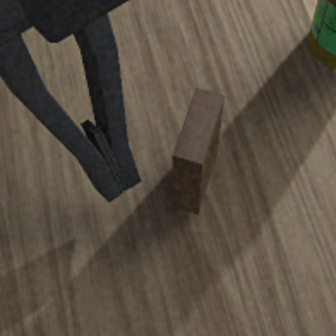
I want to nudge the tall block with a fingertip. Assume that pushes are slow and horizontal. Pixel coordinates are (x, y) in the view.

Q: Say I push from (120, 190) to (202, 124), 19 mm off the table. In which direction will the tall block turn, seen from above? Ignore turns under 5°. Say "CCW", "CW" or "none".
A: CW
